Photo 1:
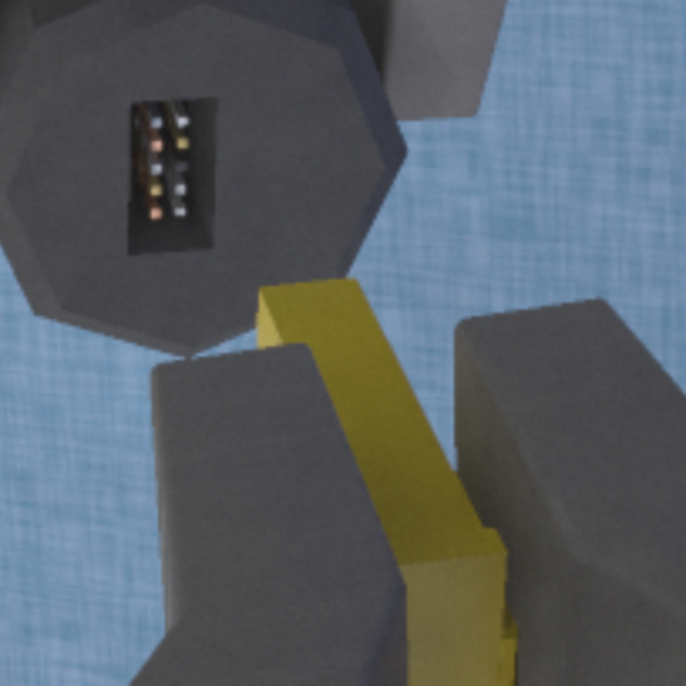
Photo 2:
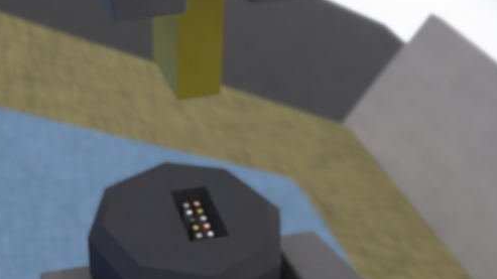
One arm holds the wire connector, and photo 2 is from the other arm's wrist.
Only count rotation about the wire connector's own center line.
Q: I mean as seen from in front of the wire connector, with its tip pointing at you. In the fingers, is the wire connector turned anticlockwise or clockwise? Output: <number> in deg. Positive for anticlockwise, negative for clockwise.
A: 3
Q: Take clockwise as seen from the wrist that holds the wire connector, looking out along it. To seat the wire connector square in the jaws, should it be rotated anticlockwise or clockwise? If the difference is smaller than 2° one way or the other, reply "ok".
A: Anticlockwise
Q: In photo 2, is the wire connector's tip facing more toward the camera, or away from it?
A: Away
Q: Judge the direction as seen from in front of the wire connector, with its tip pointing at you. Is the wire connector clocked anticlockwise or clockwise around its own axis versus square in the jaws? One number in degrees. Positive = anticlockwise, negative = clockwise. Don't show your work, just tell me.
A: 3
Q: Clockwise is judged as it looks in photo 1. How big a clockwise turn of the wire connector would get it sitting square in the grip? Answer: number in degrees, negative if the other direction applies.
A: -3
